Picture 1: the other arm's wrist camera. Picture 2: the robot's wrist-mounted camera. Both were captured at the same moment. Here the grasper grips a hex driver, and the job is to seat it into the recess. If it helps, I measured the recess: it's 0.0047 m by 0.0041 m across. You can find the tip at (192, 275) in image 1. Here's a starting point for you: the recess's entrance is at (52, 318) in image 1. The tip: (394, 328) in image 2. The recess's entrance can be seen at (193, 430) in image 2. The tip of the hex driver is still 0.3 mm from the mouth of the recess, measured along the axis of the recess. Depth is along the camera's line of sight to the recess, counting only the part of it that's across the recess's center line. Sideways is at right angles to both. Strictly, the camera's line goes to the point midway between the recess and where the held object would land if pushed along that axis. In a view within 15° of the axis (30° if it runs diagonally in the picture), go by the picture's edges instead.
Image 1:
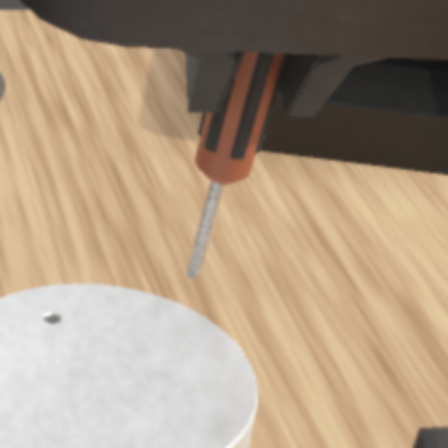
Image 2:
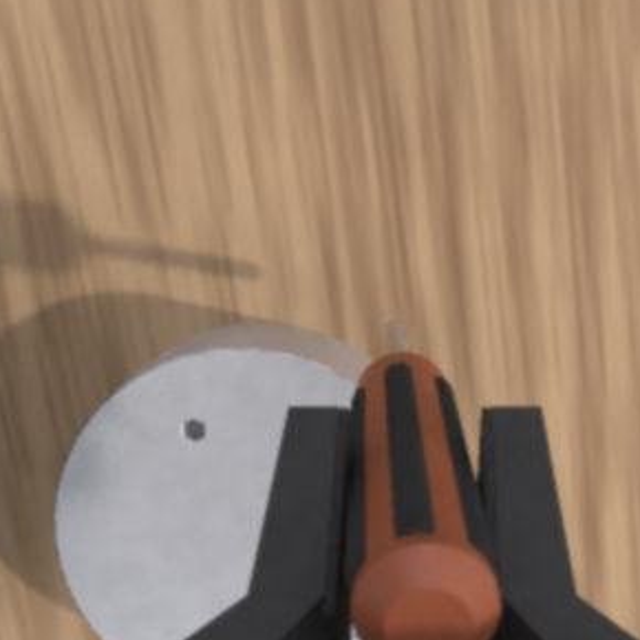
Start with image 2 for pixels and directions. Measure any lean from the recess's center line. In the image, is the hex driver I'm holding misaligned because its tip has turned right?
No
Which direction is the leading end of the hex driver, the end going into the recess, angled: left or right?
left
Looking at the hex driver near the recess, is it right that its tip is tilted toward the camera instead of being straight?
Yes
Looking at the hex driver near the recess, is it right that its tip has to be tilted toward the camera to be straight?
No
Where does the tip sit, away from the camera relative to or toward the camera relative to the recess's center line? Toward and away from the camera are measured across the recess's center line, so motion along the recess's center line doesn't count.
Toward
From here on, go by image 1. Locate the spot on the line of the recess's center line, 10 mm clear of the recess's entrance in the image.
(54, 285)
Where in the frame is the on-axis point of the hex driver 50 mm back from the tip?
(235, 117)
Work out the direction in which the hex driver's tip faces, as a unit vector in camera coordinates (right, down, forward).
[-0.16, 0.72, 0.68]
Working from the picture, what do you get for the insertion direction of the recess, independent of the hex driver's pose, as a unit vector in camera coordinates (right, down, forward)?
[-0.08, 0.78, 0.62]
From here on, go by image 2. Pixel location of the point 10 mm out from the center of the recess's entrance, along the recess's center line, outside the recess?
(180, 447)
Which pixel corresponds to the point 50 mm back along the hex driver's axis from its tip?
(406, 432)
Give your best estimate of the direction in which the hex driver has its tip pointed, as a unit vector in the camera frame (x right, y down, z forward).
[-0.07, -0.34, 0.94]
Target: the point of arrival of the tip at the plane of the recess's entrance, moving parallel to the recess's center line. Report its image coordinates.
(394, 328)
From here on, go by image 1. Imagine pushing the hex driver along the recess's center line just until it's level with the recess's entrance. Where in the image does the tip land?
(192, 276)
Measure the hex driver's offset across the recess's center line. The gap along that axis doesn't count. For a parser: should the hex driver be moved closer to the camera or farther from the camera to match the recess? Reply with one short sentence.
It should be moved closer to the camera.
